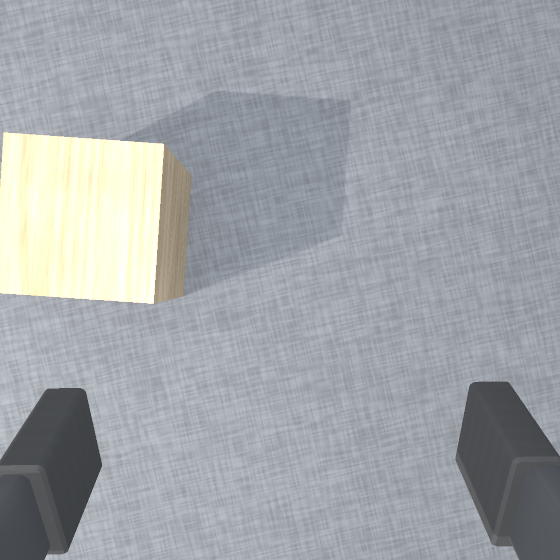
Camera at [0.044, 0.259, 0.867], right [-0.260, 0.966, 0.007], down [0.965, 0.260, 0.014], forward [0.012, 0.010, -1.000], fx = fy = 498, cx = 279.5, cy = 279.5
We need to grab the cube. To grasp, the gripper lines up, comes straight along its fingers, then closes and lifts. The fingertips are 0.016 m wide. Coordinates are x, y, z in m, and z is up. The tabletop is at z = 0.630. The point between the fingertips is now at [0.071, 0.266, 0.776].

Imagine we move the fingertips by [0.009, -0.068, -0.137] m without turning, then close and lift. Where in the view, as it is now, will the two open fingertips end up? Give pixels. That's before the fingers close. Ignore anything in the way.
[54, 314] and [201, 312]

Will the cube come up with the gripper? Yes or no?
No
